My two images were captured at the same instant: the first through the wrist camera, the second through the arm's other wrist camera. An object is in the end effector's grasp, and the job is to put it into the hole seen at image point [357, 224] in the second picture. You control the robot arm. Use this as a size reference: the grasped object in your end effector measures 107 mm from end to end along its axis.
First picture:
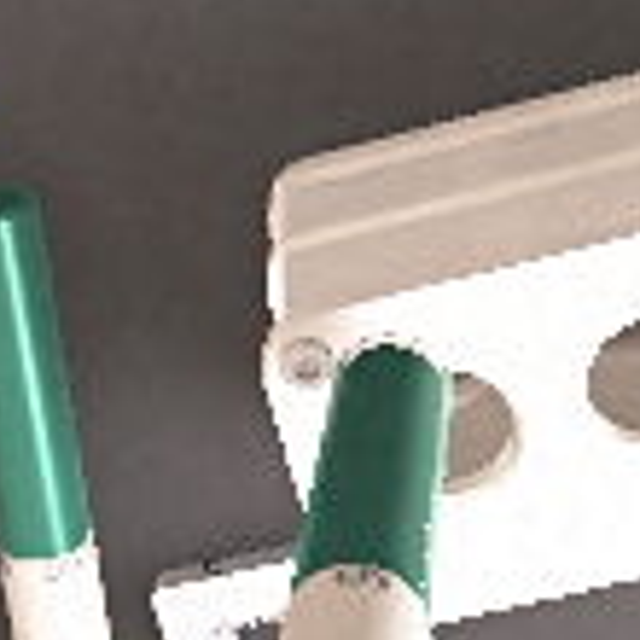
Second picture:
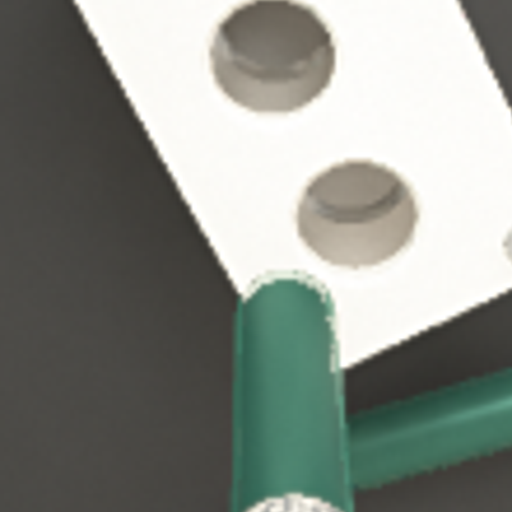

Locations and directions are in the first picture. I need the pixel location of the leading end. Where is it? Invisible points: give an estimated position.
(392, 383)
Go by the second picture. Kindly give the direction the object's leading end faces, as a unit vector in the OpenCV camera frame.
[-0.17, -0.47, 0.87]
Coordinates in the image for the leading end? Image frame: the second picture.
(286, 310)
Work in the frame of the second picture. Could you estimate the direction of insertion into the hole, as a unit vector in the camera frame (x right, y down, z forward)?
[-0.16, -0.38, 0.91]
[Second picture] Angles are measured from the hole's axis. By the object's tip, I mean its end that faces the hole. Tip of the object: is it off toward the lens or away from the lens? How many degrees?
Toward the lens, 6°
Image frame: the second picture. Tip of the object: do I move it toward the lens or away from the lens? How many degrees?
Away from the lens, 6°
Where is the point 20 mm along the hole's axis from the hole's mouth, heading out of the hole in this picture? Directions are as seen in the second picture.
(362, 278)
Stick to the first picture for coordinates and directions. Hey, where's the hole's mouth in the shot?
(444, 437)
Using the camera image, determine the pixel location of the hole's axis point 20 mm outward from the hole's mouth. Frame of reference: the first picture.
(454, 519)
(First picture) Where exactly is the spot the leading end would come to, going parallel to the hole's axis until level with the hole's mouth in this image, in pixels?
(389, 349)
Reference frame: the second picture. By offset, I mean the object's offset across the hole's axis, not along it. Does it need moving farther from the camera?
No.
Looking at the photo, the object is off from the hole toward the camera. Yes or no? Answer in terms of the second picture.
No
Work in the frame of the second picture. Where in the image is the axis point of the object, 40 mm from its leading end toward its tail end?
(291, 479)
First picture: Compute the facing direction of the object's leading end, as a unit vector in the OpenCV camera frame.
[0.10, -0.49, 0.87]
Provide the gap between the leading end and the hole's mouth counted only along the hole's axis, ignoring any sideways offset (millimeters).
9.1 mm
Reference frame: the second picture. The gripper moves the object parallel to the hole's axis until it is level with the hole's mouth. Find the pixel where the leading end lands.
(286, 284)
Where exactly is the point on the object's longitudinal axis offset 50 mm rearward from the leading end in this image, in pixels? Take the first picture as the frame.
(358, 611)
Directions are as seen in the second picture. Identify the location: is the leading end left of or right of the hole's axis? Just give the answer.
left
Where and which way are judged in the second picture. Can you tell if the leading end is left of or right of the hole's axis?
left
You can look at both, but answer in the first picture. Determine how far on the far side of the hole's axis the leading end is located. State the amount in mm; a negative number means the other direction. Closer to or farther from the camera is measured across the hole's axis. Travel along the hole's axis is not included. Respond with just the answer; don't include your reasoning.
-12.5
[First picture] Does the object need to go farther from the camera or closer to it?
Farther from the camera, by 12.5 mm.
